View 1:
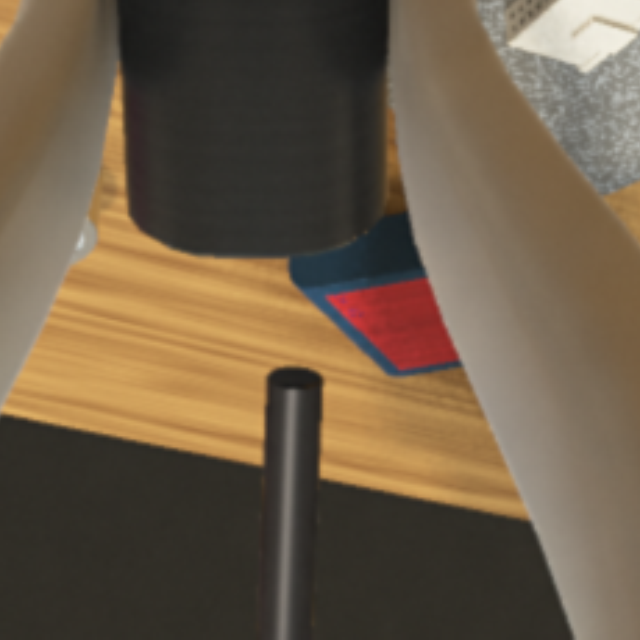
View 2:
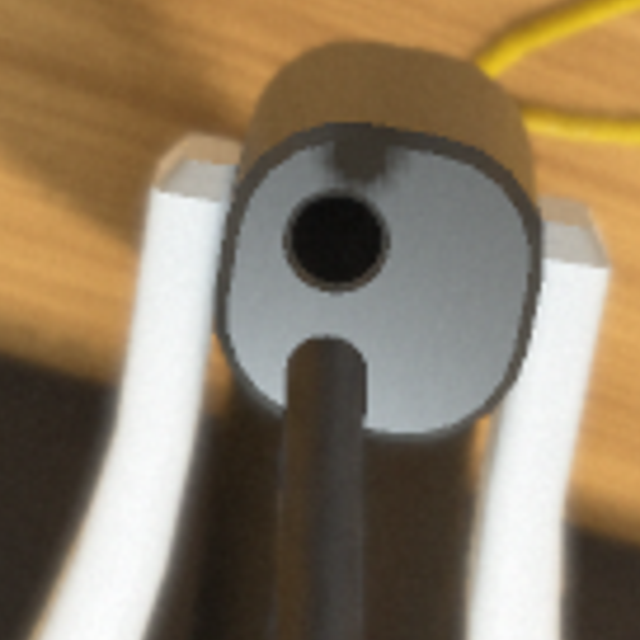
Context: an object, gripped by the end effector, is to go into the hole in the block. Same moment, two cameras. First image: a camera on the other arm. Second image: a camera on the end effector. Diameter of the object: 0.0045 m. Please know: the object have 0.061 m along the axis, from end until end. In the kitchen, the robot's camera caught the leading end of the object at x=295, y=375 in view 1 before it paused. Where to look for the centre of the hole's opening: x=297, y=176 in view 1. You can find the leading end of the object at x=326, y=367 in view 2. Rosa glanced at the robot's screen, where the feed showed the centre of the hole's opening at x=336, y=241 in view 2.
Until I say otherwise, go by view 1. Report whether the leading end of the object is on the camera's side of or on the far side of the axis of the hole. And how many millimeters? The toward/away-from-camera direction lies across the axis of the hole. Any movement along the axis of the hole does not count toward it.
Camera's side, 3.0 mm
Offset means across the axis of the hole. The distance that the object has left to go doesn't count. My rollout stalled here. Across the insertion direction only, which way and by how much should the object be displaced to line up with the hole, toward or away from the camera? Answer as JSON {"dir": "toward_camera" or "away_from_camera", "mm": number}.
{"dir": "away_from_camera", "mm": 3.0}
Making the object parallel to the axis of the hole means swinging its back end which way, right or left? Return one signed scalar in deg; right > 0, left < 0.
3
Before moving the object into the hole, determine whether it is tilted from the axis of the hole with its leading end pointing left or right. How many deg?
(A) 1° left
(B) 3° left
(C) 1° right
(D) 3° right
D
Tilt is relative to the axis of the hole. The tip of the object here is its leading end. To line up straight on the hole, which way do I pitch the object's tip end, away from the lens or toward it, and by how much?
Toward the lens, 15°
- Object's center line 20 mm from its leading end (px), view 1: x=285, y=625
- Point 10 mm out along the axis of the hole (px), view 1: x=298, y=289
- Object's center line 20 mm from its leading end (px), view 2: x=318, y=581
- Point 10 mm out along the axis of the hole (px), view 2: x=331, y=286
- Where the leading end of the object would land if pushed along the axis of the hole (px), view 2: x=333, y=290
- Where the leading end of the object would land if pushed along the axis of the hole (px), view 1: x=292, y=197
